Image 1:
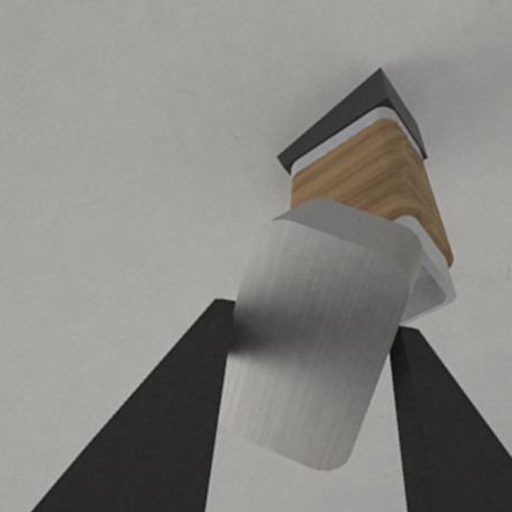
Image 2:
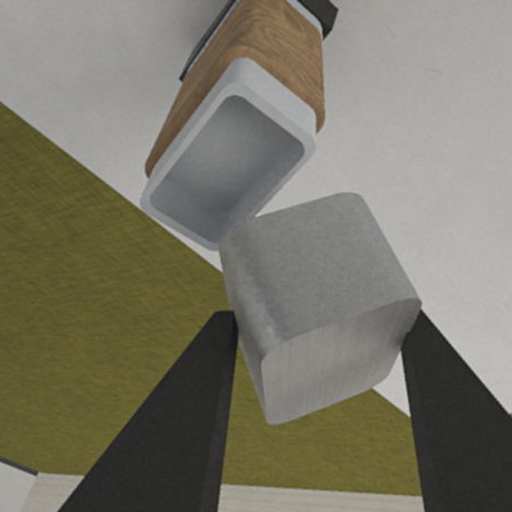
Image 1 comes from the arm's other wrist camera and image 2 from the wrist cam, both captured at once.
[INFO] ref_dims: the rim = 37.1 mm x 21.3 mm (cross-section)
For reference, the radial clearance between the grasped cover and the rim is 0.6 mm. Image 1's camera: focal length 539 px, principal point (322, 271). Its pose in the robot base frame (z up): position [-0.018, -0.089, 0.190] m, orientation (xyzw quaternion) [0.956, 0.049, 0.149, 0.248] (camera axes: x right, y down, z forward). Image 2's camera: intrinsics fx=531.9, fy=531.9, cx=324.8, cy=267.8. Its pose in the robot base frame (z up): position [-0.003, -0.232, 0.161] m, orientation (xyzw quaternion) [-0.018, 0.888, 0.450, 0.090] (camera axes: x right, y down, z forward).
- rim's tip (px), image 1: (374, 306)
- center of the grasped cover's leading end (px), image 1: (334, 308)
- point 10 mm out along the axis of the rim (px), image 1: (378, 336)
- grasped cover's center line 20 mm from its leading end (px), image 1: (305, 348)
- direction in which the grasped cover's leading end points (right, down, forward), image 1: [0.27, -0.29, 0.92]
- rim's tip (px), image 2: (224, 176)
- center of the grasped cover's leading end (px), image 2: (292, 271)
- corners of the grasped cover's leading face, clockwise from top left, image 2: (213, 227), (368, 183), (344, 300), (235, 338)
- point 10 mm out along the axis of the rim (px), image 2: (218, 204)
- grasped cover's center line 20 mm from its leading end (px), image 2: (331, 360)
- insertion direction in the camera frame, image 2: [-0.02, -0.65, 0.76]
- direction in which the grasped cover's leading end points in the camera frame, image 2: [-0.38, -0.80, 0.46]
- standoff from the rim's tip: 15.8 mm
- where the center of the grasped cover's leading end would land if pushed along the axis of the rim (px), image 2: (294, 224)
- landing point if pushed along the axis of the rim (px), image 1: (331, 259)
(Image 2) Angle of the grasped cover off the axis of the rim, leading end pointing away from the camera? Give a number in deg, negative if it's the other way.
-15
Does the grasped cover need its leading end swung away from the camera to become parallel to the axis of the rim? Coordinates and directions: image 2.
yes
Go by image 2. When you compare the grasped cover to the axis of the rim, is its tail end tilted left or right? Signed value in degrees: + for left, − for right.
-25
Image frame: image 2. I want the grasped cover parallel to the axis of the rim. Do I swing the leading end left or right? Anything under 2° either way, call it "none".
right
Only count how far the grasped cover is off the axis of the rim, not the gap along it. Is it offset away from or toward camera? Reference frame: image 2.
Away
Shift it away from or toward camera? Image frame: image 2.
Toward
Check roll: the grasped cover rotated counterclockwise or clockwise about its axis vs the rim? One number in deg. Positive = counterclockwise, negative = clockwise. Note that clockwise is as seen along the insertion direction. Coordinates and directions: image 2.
41
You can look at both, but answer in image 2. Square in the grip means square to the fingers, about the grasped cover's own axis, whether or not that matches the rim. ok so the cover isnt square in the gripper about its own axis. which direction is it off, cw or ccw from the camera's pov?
cw
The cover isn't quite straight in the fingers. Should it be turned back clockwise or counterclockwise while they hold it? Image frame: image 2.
It should be turned back counterclockwise, 4 degrees.
